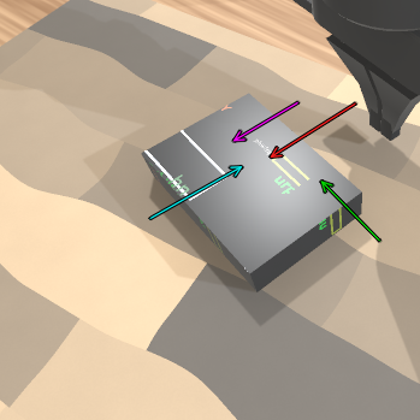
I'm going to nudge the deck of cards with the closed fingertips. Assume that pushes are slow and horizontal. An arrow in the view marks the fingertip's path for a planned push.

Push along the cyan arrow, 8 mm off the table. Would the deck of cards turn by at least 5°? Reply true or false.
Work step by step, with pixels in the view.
The push goes from (150, 218) to (241, 167).
In the view, it goes mostly right.
The center of mass is at (252, 183).
The push's line passes above the center of mass.
Pushing right, above the center of mass, turns it clockwise.
Answer: true
